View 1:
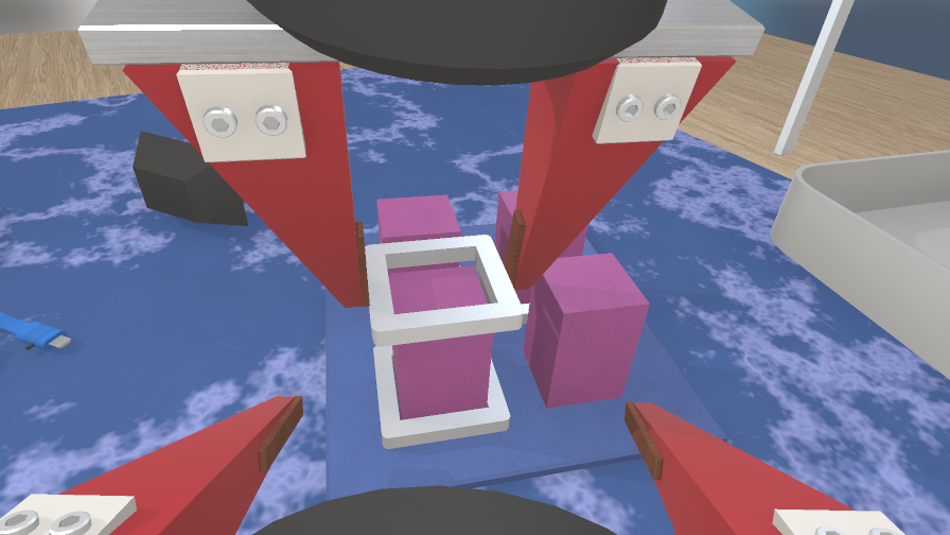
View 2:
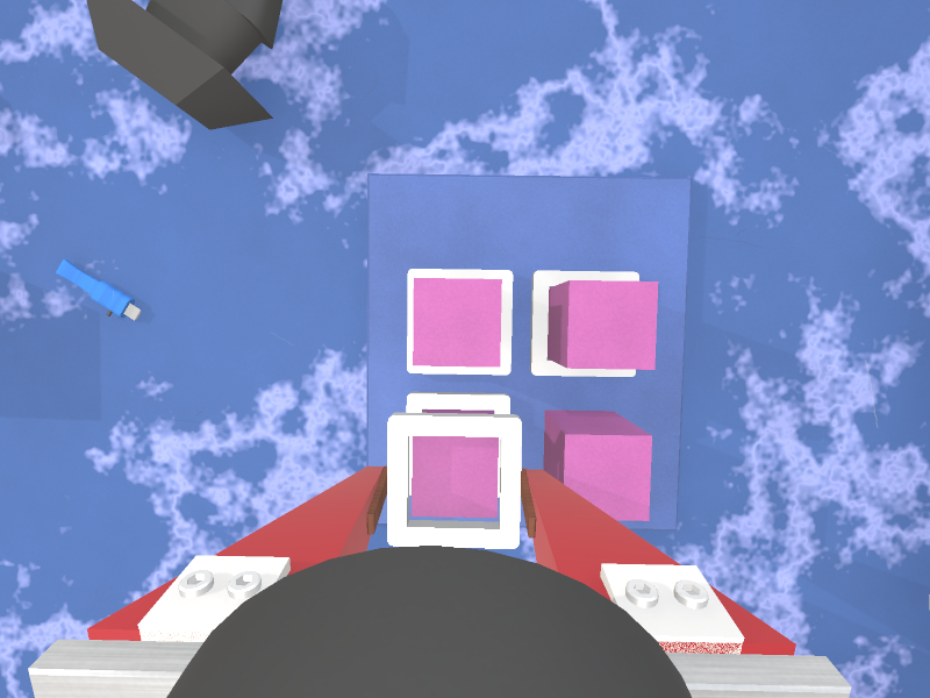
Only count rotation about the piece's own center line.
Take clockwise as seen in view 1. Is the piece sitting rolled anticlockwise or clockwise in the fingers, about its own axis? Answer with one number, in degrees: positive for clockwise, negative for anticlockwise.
0
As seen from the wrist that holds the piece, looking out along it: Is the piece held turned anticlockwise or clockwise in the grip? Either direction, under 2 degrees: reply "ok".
ok
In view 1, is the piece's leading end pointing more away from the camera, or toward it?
Away
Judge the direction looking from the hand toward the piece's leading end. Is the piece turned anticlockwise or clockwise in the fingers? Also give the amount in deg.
0 degrees
